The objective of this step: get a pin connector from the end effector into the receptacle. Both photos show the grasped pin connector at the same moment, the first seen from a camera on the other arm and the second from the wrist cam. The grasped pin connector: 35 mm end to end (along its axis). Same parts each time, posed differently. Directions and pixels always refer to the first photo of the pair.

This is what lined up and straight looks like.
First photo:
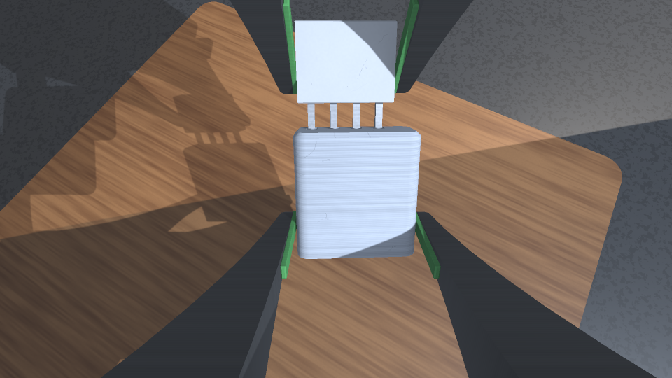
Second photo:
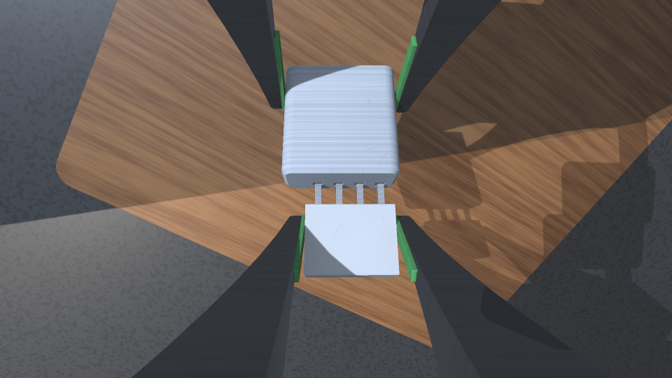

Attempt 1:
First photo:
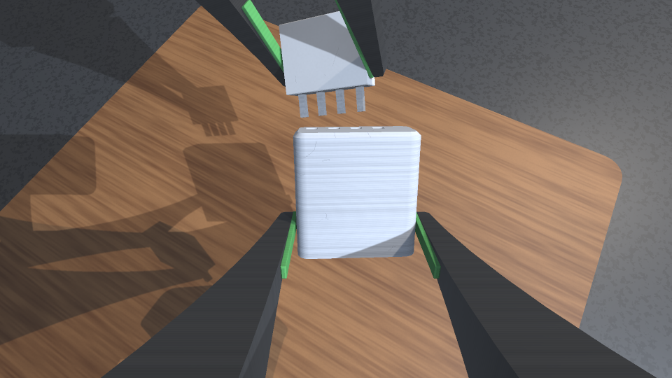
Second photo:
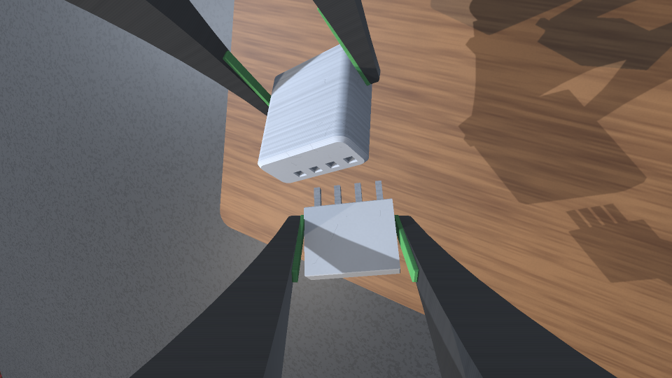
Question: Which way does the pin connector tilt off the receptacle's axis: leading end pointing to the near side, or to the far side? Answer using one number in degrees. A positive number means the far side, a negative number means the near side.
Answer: -6
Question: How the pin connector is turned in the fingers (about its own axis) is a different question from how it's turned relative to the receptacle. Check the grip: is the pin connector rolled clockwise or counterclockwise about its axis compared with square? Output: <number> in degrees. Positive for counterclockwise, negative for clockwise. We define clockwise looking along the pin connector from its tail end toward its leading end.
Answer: 10
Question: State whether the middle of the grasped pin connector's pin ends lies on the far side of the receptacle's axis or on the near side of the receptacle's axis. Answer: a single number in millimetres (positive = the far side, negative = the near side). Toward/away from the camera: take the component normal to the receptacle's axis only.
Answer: 10.1
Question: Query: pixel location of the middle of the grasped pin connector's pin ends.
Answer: (332, 114)
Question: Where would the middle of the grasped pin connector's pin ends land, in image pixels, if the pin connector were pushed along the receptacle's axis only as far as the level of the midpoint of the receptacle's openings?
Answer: (332, 125)
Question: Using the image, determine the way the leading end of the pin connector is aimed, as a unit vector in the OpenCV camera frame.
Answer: [0.09, 0.98, 0.18]

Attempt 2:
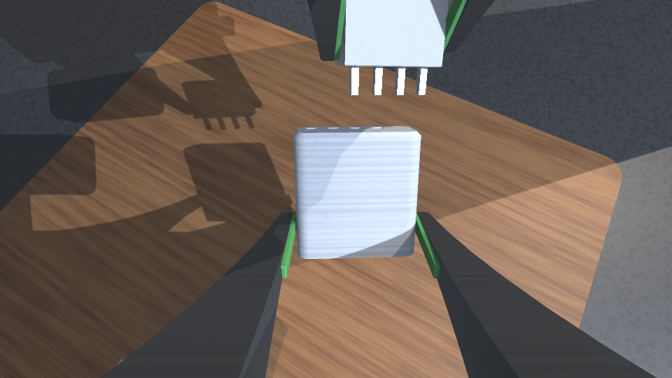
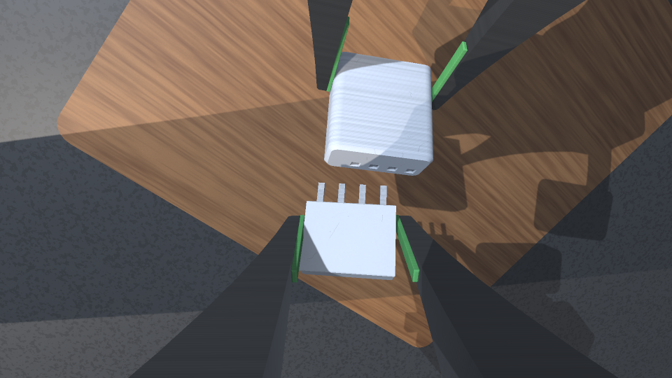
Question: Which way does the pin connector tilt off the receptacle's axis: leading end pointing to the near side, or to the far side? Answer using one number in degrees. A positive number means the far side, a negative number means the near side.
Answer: 2
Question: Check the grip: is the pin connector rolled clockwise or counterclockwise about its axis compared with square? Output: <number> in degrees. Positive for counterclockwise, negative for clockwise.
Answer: 4
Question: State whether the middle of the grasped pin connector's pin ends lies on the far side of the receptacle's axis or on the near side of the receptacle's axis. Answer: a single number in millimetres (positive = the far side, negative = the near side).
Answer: -4.6
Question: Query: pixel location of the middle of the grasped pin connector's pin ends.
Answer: (387, 94)
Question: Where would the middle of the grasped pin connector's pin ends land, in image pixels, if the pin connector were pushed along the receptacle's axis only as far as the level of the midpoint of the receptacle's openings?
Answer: (386, 129)
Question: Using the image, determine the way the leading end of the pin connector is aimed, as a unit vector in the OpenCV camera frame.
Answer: [-0.01, 0.95, 0.32]

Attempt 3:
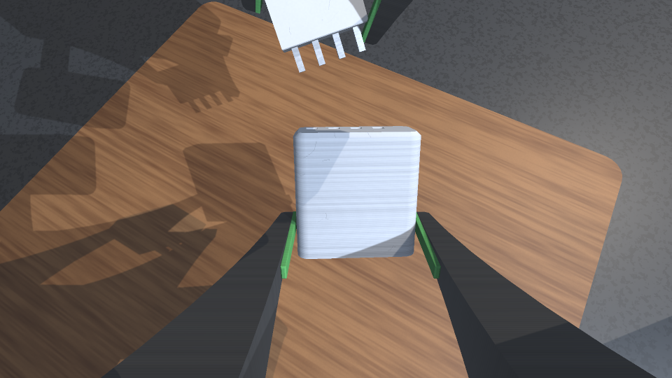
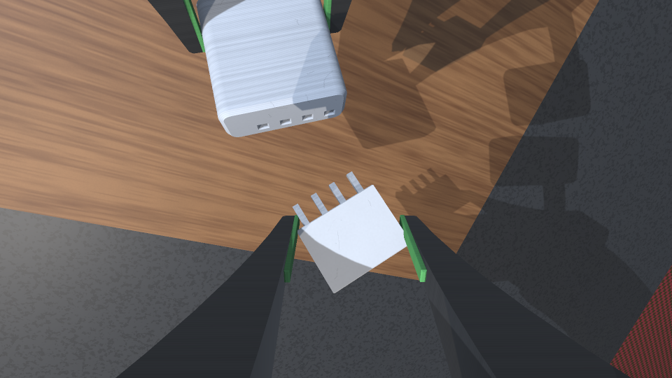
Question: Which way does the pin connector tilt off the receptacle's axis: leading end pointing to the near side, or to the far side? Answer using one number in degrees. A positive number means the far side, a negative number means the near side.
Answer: 1
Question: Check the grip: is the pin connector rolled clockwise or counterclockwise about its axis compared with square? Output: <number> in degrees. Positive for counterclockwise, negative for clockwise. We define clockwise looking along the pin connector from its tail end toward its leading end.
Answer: -1
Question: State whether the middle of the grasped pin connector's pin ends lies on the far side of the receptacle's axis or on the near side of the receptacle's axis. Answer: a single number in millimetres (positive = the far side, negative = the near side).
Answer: 14.5
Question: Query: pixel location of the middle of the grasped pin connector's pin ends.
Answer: (332, 61)
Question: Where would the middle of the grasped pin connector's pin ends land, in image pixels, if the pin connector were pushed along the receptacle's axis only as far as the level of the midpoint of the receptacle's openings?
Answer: (332, 123)
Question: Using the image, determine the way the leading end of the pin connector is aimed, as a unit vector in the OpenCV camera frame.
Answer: [0.31, 0.91, 0.28]

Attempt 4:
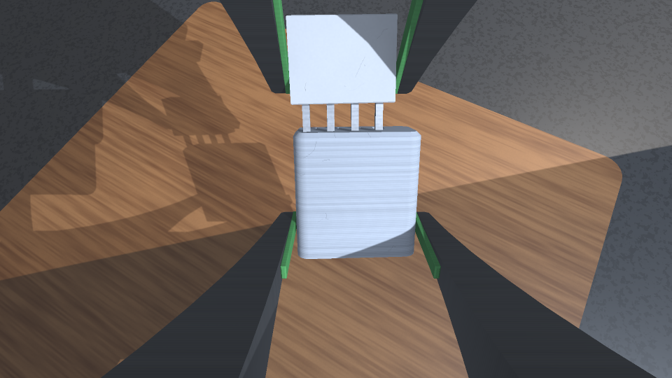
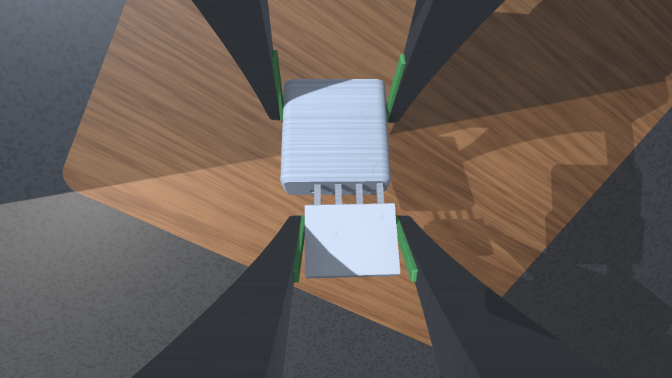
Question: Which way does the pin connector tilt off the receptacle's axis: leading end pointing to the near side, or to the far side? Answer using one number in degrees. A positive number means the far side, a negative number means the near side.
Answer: 0
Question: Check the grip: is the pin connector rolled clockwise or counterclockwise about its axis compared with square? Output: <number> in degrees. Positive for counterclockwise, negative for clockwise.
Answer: 0
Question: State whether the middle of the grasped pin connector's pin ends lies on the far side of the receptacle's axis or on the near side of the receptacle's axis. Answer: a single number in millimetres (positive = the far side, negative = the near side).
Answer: -9.4
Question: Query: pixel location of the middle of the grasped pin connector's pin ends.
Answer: (342, 130)
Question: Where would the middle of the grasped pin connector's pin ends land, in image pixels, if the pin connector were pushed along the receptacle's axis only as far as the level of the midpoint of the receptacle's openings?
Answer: (342, 131)
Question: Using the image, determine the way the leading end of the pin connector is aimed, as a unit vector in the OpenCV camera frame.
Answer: [0.02, 0.96, 0.28]
